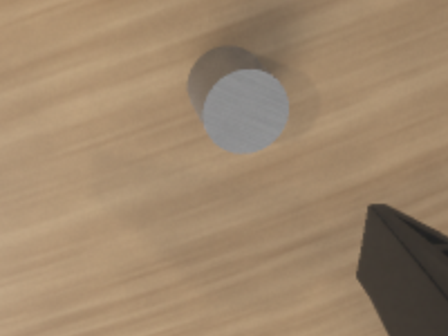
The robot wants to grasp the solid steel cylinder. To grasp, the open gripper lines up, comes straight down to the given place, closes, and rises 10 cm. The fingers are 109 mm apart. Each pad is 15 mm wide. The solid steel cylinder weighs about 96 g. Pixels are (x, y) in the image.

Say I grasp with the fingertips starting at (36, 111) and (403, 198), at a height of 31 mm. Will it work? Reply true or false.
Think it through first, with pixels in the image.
Way in: clear.
Between the pads: nothing. They close 4 mm short of it.
Answer: false
